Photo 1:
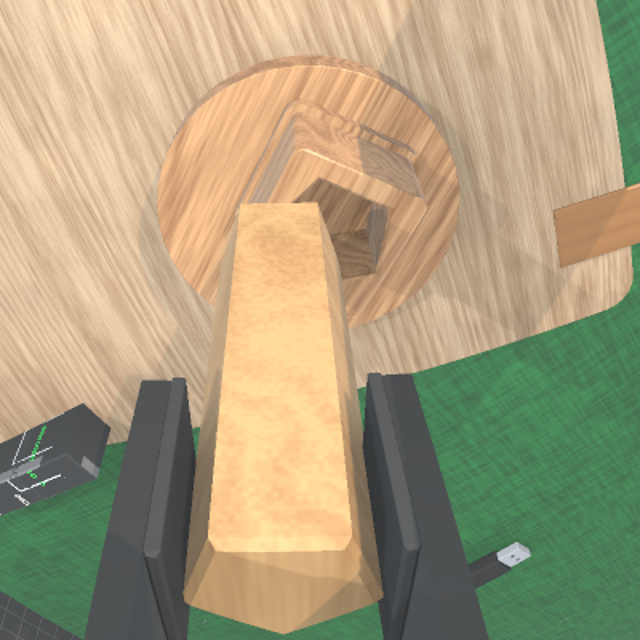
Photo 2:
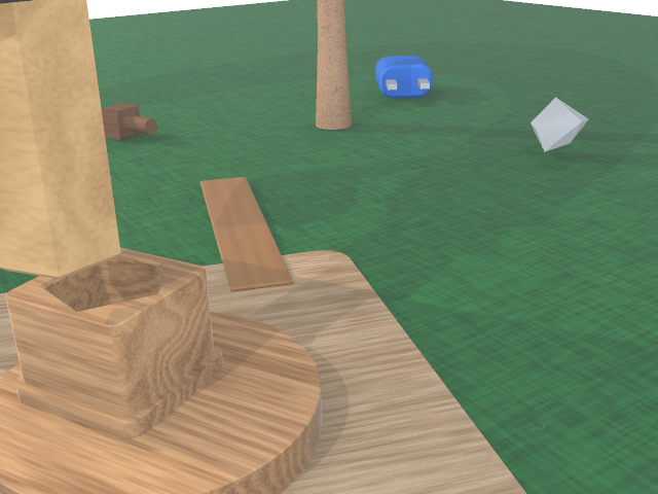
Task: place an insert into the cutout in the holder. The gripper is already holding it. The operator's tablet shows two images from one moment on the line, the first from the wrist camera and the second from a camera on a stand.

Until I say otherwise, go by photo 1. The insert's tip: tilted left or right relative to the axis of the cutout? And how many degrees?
Left, 1°
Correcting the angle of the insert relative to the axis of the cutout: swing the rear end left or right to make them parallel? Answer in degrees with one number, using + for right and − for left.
-1
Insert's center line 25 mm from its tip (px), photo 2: (44, 151)
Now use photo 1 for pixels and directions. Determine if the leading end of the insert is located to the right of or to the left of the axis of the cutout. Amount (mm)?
Left, 12 mm
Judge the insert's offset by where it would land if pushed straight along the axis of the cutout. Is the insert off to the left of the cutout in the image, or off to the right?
It's off to the left.
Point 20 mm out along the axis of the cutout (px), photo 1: (335, 286)
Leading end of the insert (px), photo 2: (62, 257)
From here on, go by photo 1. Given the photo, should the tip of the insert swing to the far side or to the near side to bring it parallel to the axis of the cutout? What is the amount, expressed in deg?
0°
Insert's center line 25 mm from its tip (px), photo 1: (280, 314)
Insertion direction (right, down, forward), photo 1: [0.00, -0.40, 0.92]
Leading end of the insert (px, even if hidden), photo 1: (279, 245)
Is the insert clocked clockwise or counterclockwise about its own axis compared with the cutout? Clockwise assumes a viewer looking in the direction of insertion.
Counterclockwise
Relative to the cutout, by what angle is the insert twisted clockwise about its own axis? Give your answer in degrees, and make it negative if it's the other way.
-26
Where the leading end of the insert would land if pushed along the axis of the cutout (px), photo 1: (280, 220)
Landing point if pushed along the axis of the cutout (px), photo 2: (70, 302)
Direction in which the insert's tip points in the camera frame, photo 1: [-0.01, -0.41, 0.91]
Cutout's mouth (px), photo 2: (108, 280)
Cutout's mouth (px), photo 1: (330, 238)
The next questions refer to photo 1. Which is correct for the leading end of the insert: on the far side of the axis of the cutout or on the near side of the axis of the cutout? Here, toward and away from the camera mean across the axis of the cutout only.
Near side
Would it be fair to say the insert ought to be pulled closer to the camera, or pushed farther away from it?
pushed
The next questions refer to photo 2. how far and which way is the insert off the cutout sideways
9 mm left
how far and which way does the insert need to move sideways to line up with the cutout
9 mm right
